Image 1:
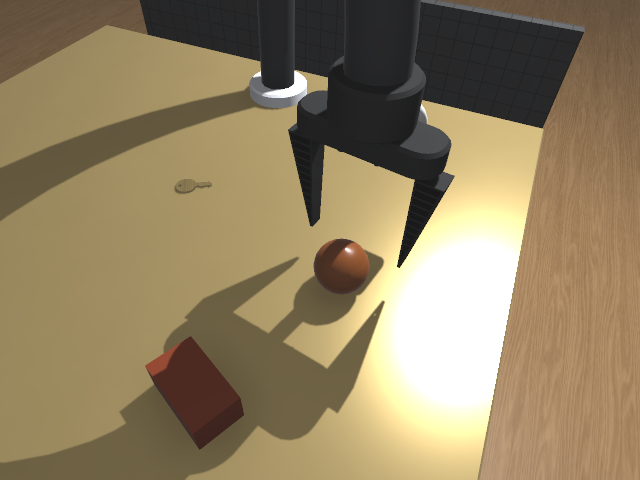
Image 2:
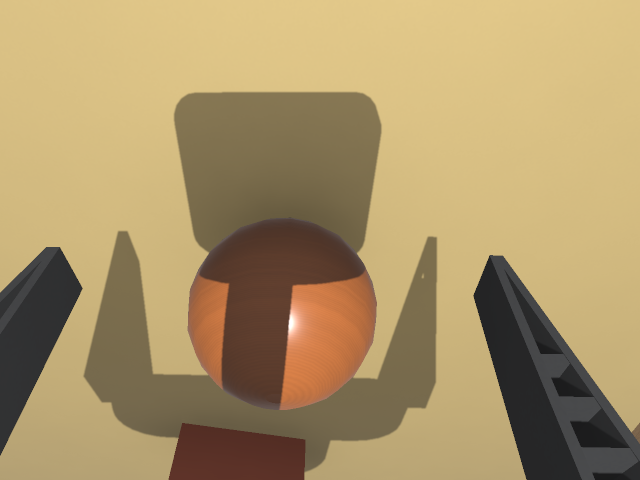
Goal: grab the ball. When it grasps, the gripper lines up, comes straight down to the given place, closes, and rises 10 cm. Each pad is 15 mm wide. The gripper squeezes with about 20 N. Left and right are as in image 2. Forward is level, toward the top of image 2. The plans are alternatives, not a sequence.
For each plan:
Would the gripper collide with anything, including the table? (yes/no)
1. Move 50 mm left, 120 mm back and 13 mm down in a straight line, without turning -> no
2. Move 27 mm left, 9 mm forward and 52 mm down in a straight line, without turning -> yes
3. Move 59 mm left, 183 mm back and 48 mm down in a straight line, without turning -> yes
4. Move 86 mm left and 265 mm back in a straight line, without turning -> no
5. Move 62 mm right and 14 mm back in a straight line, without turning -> yes
